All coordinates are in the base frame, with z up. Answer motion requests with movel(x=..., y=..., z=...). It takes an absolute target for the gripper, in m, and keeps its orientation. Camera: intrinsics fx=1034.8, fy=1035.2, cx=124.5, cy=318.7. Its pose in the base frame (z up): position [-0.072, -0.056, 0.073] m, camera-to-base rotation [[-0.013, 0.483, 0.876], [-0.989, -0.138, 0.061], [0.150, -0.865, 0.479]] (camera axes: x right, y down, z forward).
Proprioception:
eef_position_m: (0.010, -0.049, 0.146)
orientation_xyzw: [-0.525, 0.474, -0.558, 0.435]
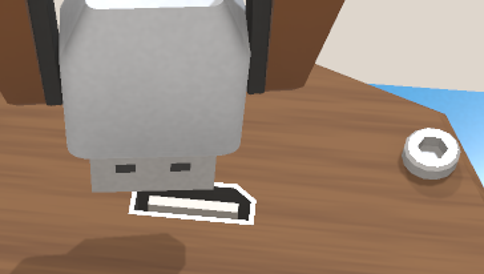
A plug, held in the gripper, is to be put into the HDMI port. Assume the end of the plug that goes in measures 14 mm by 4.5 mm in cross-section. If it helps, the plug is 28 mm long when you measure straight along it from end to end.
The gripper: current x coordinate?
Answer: 0.010 m

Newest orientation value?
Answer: [-0.525, 0.474, -0.558, 0.435]

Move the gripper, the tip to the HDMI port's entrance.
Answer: movel(x=0.018, y=-0.054, z=0.149)
